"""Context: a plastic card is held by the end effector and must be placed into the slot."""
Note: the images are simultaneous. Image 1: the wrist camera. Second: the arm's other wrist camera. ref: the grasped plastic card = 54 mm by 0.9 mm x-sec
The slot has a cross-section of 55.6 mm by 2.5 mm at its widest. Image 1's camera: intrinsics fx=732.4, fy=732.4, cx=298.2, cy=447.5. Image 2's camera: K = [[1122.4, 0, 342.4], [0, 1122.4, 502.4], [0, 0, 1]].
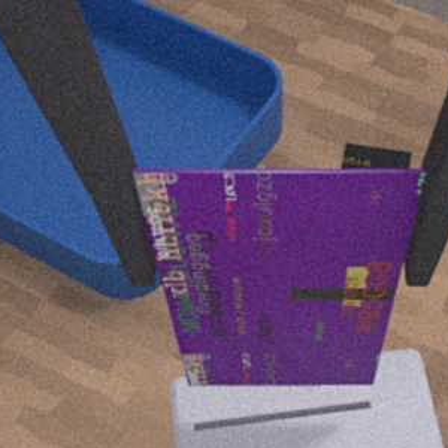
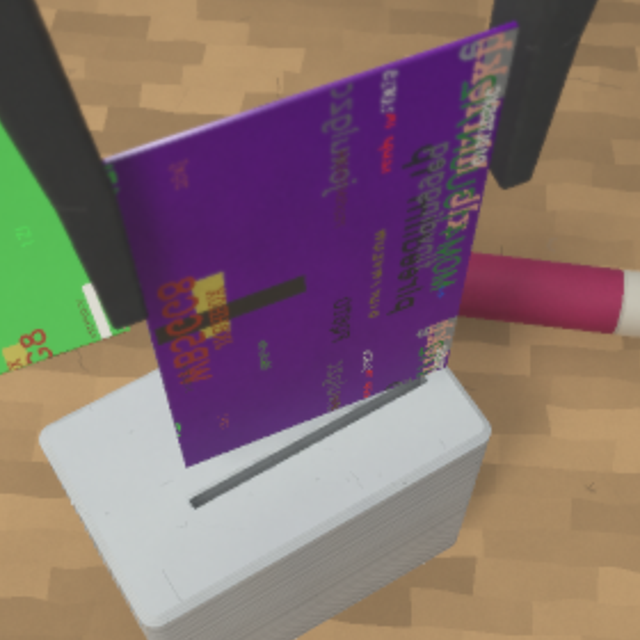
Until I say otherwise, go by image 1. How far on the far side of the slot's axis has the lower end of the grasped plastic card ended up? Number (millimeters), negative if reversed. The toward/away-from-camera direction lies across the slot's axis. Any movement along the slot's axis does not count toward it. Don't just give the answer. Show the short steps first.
Image 1: tip at (281, 384), slot at (282, 414)
Image 2: tip at (318, 415), slot at (311, 438)
Let g be the gap along the axis, d the offset away from image 1's camera, and s the offset to the right in image 1
s ≈ -0.4 mm
In image 1 it looks 8.8 mm out along the axis: 0.42 g + 0.91 d = 8.8
In image 2 it looks 4.3 mm out along the axis: 0.43 g - 0.83 d - 0.34 s = 4.3
Solving: g = 15.0 mm, d = 2.8 mm
Answer: 2.8

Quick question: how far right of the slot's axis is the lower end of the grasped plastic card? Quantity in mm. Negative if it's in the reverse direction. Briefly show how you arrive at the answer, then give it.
Tip at (281, 384), slot at (282, 414)
Gap along the axis ≈ 15.0 mm
Pushed straight in, it lands at (281, 406)
Its miss has a component of 1.2 px left
Scale that way ≈ 3.21 px/mm
Offset = 1.2 / 3.21 = 0.4 mm
Answer: -0.4

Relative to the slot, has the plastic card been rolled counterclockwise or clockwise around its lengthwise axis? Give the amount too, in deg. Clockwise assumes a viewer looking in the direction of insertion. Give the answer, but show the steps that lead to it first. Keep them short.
Across its tip, its midline runs from (193, 385) to (368, 384)
Matched to the slot, that would run from (193, 395) to (367, 373)
So it's rolled about 8° clockwise
Answer: clockwise, 8°

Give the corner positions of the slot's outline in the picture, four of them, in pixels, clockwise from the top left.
(192, 422), (369, 400), (371, 407), (193, 430)

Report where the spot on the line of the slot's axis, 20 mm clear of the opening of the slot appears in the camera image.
(282, 385)

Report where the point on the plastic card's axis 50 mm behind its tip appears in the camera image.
(280, 284)

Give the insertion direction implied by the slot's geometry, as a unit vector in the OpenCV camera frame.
[-0.02, 0.38, 0.92]

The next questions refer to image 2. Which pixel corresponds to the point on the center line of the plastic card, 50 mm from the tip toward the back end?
(317, 263)

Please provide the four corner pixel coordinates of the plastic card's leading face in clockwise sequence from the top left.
(191, 461), (438, 366), (440, 370), (193, 465)

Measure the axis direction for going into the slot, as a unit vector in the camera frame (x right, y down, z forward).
[-0.02, 0.38, 0.92]

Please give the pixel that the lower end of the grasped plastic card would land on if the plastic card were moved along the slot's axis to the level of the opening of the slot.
(318, 448)

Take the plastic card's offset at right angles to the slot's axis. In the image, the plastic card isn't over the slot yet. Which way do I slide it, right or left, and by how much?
Left, 1.4 mm
